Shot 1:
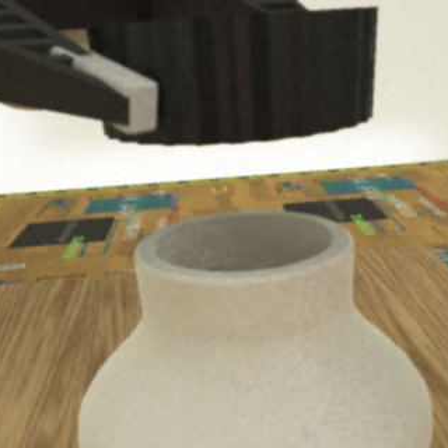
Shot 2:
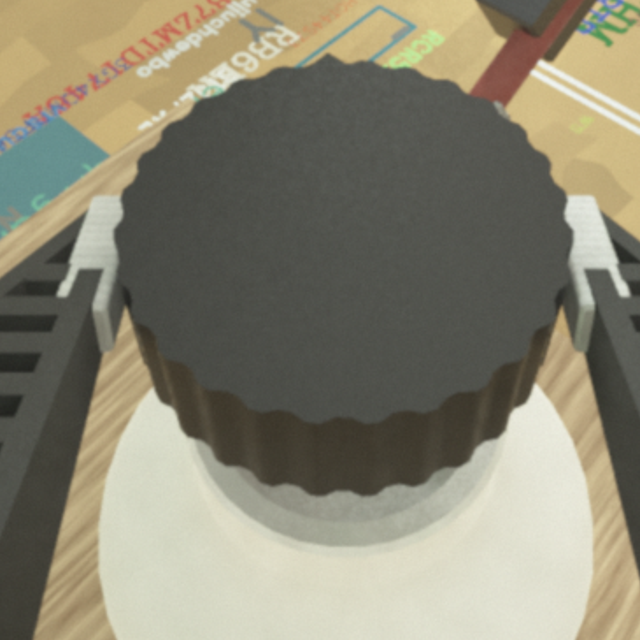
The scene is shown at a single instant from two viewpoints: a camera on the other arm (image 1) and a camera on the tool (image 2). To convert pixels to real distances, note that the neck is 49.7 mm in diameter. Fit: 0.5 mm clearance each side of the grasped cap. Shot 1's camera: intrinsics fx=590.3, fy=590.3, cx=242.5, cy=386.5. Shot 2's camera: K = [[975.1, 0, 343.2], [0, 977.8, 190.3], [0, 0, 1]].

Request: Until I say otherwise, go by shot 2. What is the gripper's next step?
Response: It's lined up and straight, so guide it straight on.
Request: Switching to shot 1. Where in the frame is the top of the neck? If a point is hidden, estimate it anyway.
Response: (243, 239)
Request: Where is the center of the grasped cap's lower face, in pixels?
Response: (237, 121)
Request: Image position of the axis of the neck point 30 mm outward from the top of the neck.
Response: (234, 92)
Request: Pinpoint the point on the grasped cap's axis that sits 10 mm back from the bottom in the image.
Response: (234, 66)
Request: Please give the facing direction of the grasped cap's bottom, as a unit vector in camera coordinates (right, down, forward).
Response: [0.06, 0.85, 0.52]
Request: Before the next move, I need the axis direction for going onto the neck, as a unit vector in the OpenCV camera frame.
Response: [0.06, 0.85, 0.52]
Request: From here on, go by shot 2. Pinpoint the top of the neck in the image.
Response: (346, 391)
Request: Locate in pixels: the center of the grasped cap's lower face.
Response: (343, 300)
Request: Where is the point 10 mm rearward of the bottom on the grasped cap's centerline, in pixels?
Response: (343, 255)
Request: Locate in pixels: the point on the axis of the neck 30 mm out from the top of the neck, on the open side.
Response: (346, 277)
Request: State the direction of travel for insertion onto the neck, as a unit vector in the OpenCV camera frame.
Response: [0.00, 0.65, 0.76]
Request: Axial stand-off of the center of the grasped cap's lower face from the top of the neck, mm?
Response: 24.5 mm
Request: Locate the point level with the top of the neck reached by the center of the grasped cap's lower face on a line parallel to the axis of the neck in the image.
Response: (343, 390)
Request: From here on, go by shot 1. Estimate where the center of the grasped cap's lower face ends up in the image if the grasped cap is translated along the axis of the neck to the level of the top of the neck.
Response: (244, 239)
